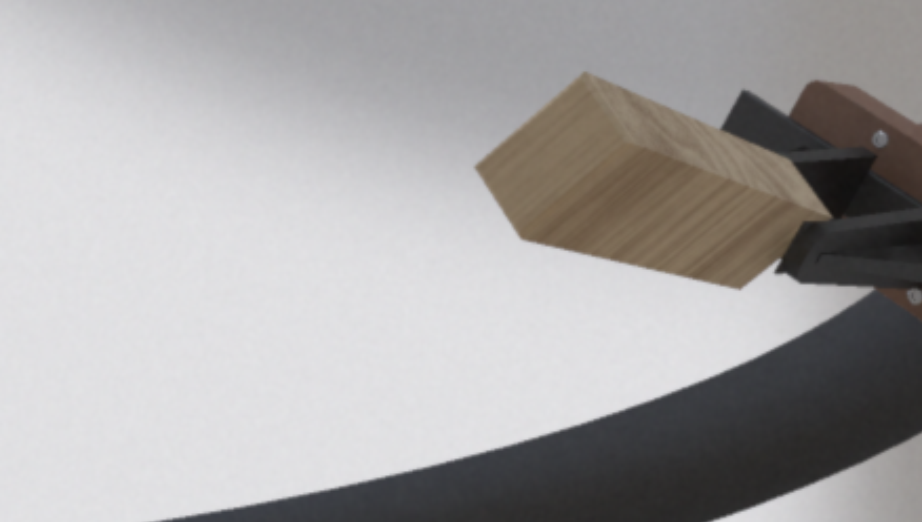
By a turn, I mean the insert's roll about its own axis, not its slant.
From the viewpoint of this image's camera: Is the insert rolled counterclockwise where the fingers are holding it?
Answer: No
